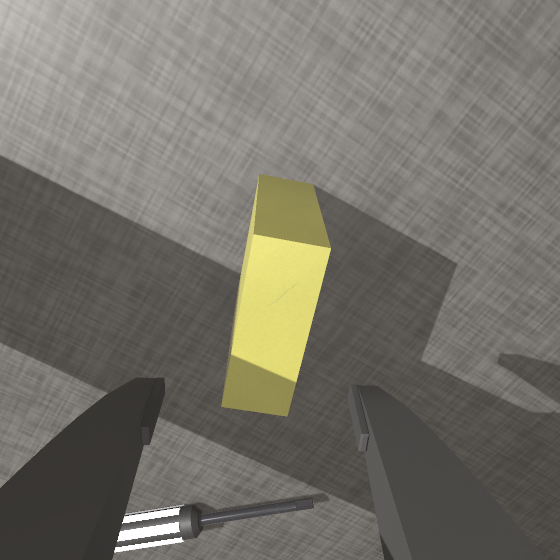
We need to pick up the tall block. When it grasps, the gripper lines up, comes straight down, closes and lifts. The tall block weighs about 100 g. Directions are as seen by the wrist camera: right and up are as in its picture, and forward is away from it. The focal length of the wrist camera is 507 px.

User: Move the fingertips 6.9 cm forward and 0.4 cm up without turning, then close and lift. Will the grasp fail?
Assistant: No
